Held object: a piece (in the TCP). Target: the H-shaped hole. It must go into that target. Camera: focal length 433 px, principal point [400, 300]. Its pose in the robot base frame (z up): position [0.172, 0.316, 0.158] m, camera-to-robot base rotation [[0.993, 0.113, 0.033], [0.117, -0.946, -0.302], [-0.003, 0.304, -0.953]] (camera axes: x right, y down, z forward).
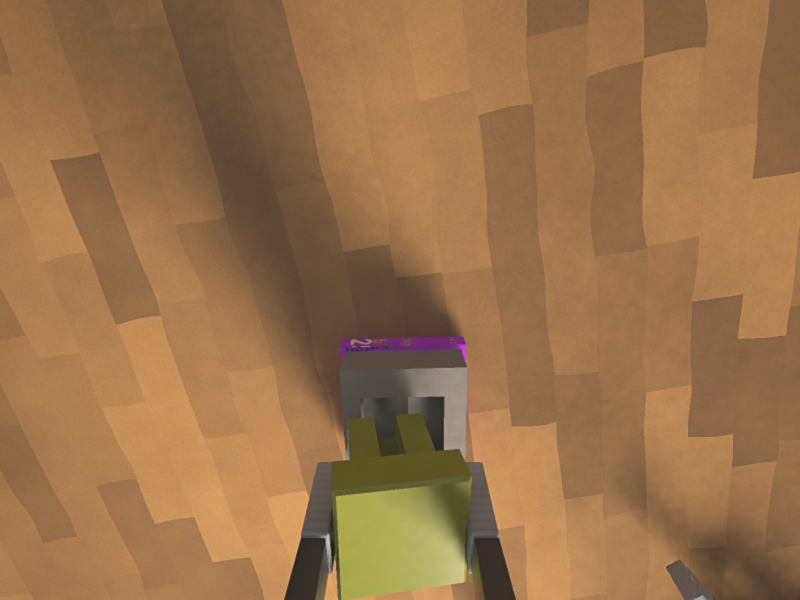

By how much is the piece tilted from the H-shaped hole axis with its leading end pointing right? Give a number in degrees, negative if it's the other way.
-9
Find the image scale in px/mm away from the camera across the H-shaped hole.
2.4
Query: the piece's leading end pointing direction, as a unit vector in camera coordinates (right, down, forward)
[-0.16, -0.29, 0.95]
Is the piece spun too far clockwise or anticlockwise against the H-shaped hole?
clockwise
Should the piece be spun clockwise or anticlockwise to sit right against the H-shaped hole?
anticlockwise
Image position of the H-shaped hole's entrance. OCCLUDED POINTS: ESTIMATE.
[403, 433]
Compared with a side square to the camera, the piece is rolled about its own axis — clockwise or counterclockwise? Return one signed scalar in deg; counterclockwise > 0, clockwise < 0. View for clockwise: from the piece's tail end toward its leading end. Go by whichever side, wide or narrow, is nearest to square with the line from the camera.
-9
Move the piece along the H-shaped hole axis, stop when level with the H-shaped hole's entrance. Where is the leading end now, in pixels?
[384, 442]
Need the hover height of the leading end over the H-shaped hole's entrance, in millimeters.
2 mm
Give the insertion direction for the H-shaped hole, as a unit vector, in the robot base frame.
[0.00, 0.00, -1.00]
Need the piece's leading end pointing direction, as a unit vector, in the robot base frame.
[-0.16, -0.03, -0.99]
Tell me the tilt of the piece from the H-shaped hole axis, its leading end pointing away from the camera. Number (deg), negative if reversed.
1
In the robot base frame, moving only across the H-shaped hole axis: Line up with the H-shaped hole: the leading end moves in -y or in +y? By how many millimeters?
+y, 4 mm
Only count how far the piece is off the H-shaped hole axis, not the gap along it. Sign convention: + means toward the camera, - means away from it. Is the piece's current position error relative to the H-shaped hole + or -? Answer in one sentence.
The error is -.
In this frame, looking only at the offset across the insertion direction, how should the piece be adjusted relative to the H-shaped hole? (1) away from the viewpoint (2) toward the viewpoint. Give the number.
2
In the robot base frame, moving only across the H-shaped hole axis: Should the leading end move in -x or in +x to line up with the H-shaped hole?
+x
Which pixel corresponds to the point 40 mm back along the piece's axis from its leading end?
[402, 535]
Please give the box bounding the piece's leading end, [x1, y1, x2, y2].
[350, 414, 417, 476]
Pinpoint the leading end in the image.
[384, 446]
